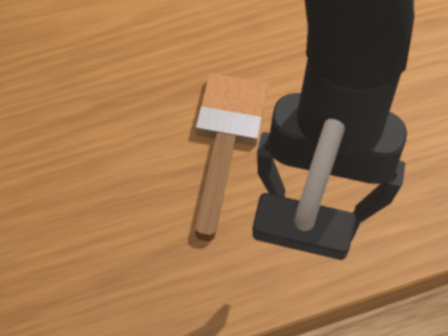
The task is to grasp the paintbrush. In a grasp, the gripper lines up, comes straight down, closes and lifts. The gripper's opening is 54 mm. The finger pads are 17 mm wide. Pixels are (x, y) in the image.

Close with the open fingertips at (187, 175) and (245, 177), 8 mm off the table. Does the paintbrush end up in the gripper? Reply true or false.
true
